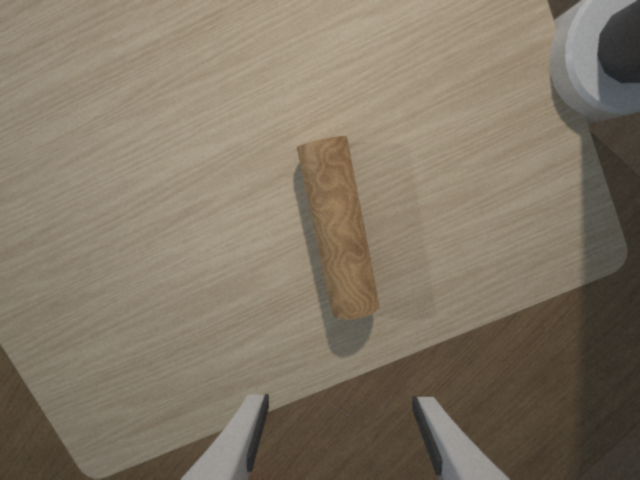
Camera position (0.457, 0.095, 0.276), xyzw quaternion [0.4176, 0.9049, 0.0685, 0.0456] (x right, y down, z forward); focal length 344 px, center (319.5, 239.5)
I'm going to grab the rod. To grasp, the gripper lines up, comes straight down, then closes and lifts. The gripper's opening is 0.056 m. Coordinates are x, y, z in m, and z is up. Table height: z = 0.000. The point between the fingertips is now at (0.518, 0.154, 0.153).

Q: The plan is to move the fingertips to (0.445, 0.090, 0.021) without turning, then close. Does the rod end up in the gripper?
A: Yes.

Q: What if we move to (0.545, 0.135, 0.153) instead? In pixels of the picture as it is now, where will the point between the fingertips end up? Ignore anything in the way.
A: (260, 418)
